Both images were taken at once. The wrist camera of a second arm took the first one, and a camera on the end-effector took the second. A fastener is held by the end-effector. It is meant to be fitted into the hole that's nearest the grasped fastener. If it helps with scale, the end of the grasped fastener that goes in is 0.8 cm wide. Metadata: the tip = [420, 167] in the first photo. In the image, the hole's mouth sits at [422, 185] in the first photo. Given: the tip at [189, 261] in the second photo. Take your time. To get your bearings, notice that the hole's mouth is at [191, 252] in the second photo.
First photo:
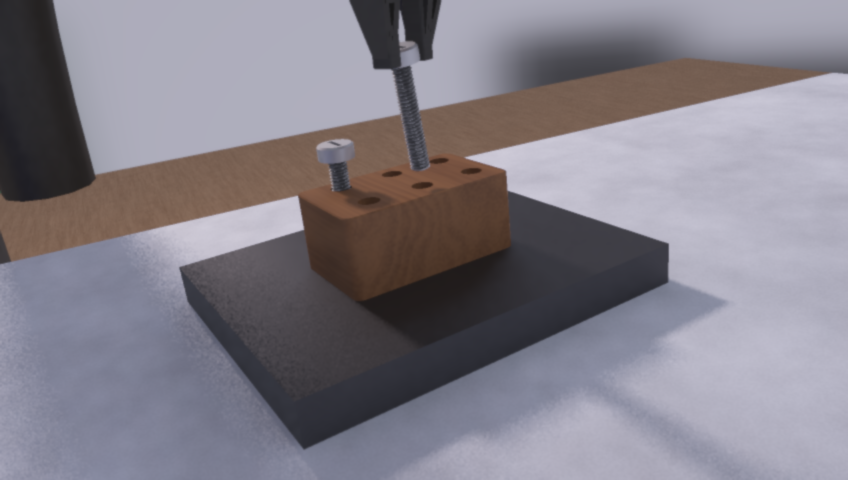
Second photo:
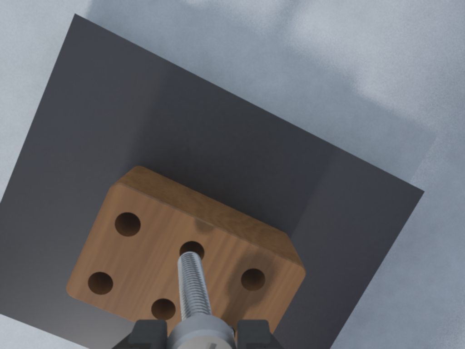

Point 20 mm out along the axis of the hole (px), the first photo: [417, 137]
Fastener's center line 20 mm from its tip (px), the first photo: [411, 120]
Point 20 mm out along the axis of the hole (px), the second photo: [187, 279]
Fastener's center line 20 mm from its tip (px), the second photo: [193, 292]
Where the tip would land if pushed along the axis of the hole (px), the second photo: [191, 252]
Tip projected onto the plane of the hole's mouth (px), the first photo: [422, 185]
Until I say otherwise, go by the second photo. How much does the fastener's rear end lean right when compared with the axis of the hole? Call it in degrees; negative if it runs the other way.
7
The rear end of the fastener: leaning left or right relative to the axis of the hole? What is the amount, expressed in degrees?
7° right
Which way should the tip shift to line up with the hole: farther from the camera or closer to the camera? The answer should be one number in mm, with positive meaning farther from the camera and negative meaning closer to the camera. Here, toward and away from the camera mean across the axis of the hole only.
-0.1
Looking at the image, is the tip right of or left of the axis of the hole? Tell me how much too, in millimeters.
0.3 mm left
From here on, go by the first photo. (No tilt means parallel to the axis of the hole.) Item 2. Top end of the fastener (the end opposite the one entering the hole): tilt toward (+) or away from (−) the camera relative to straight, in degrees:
6°
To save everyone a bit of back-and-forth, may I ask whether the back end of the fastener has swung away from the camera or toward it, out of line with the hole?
Toward
